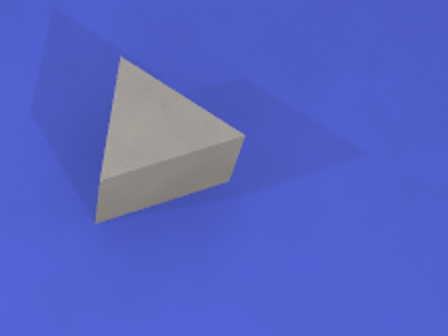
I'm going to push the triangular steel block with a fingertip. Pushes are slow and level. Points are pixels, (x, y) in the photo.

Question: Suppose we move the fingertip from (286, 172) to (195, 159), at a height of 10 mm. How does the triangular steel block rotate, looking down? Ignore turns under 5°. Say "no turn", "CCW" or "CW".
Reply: no turn
